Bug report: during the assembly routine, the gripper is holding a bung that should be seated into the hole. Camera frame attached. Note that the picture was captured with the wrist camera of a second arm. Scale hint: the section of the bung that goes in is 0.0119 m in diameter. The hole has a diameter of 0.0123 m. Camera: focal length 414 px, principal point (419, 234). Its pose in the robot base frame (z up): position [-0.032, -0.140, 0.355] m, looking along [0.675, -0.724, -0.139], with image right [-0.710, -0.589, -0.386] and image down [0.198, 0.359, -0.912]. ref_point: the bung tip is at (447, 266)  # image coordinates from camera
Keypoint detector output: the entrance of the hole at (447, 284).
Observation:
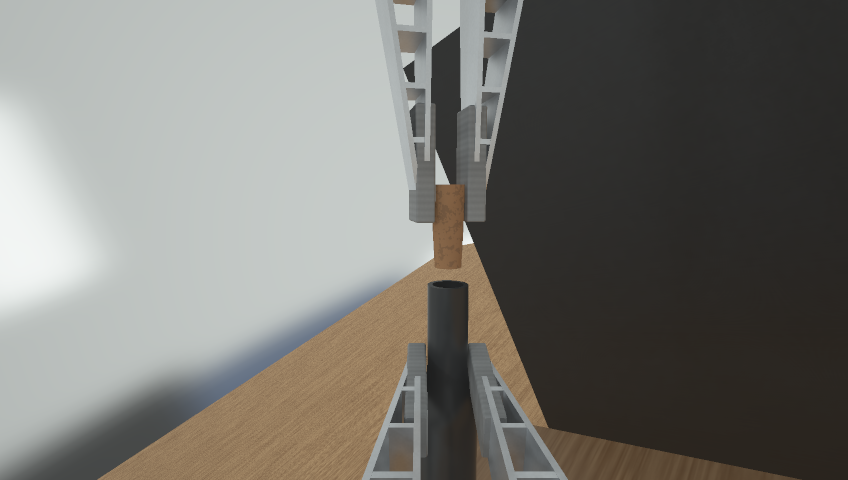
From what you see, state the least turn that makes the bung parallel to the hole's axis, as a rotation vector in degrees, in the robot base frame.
[0, 0, 0]
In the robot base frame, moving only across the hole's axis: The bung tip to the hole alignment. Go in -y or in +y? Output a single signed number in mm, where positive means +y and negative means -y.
0
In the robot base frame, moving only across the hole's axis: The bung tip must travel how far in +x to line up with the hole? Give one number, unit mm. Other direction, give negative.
0
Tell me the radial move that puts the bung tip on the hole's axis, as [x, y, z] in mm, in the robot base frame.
[-0.1, 0.0, 0.0]
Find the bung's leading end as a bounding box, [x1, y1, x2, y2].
[434, 264, 461, 269]
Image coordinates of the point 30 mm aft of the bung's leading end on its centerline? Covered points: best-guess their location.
(448, 189)
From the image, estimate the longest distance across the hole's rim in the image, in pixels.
31 px
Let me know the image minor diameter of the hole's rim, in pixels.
7 px
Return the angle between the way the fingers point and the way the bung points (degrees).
0°
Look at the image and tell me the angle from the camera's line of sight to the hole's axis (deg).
77°
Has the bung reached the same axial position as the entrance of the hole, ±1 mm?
no
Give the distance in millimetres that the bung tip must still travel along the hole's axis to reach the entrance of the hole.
7 mm
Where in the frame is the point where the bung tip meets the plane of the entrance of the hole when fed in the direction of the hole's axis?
(447, 284)
